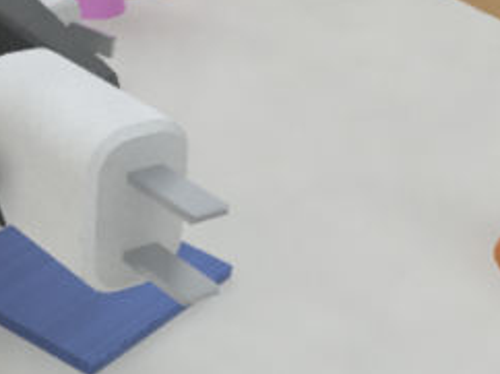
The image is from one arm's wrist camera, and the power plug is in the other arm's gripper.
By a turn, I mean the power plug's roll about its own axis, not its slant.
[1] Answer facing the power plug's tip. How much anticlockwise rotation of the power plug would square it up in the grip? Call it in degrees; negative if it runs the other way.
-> +19.8
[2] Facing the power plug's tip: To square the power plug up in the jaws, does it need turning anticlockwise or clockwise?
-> anticlockwise
